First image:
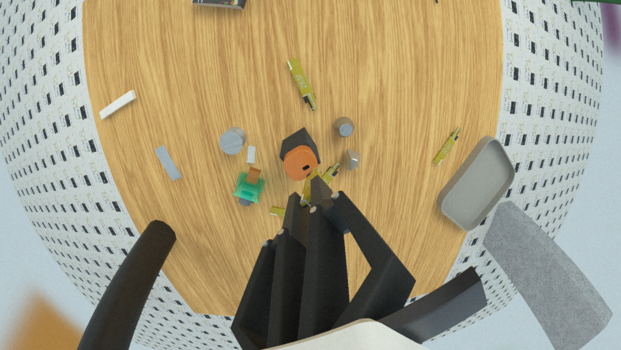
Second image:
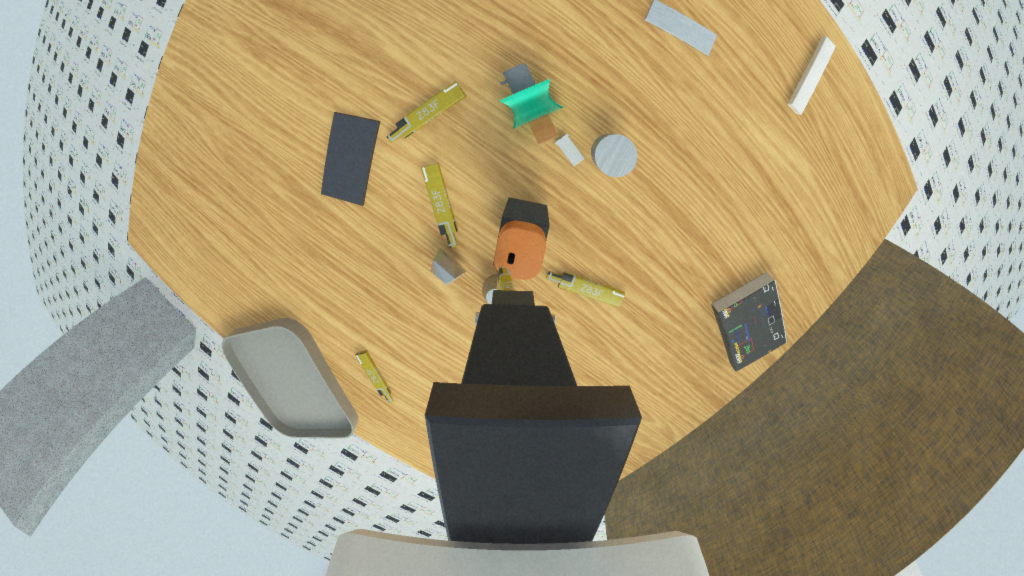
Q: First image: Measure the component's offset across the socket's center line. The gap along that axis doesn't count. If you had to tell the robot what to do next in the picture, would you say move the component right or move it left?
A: I'd say move it left.
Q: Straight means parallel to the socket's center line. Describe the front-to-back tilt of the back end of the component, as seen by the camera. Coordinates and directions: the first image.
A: Leaning toward the camera
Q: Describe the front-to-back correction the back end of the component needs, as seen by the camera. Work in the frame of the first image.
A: Leaning away from the camera
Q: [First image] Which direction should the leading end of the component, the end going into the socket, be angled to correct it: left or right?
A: left
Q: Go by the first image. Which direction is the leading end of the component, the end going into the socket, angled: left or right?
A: right
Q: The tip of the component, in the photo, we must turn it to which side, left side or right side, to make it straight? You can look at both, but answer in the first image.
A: left
